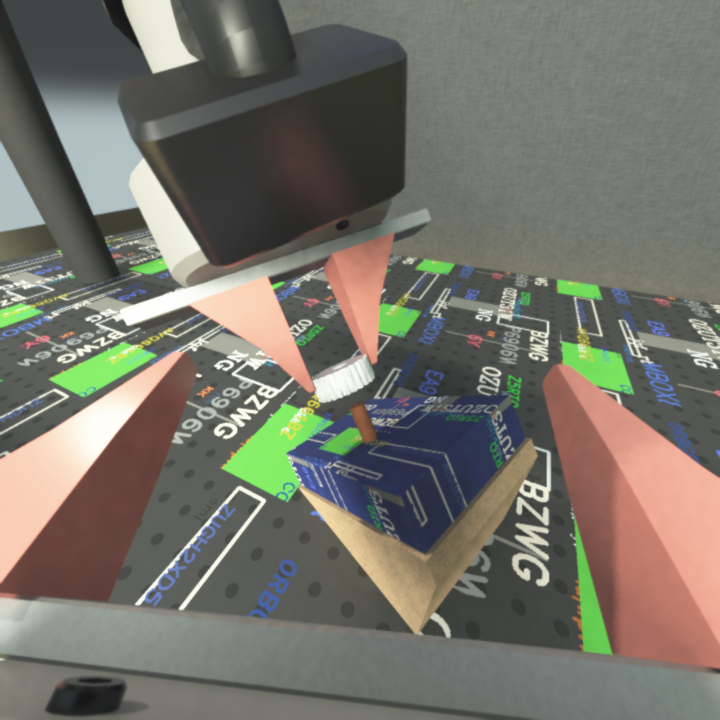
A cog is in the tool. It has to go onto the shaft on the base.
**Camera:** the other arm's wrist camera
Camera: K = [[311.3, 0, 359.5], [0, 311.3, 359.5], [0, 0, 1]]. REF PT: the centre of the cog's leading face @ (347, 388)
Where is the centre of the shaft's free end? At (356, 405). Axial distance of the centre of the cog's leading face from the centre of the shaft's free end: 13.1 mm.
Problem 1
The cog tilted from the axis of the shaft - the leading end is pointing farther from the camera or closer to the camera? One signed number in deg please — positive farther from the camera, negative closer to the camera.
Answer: 0
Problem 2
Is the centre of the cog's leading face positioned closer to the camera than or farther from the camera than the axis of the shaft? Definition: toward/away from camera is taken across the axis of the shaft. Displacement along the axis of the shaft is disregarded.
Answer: Closer
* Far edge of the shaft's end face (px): (355, 403)
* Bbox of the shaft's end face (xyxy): [349, 402, 362, 408]
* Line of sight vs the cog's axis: 79°
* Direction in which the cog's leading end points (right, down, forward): [0.40, 0.91, 0.13]
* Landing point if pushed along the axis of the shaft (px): (359, 415)
